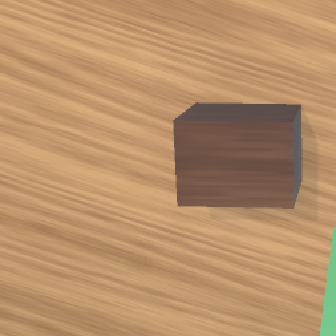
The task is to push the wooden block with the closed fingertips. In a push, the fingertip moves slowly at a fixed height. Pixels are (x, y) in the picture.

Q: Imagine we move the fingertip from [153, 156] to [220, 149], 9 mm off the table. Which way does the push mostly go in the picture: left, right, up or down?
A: right

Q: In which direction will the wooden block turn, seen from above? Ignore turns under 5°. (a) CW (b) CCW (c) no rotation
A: c
